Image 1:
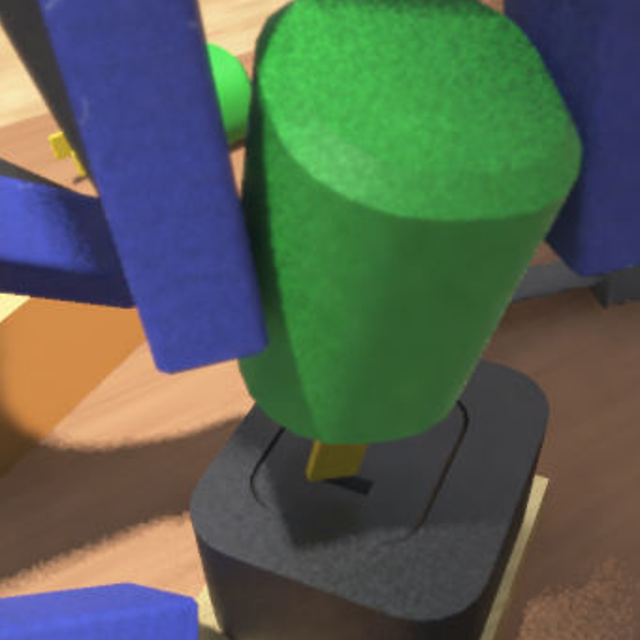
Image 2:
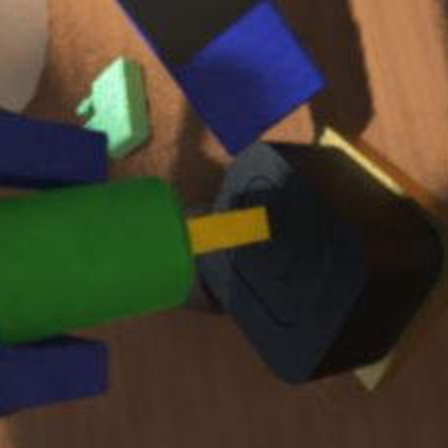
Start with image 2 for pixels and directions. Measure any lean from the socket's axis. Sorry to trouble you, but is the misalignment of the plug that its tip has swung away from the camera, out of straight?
No
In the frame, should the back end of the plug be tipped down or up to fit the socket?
up
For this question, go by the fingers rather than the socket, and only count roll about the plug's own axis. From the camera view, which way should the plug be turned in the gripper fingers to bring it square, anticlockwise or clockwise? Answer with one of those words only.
anticlockwise
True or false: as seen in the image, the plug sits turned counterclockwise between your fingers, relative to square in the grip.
False
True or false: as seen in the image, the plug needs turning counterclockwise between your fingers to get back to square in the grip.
True
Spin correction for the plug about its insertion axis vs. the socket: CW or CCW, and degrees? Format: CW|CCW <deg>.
CW 38
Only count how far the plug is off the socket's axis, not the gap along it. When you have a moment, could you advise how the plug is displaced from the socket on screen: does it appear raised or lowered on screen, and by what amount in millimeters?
Raised, 6.0 mm
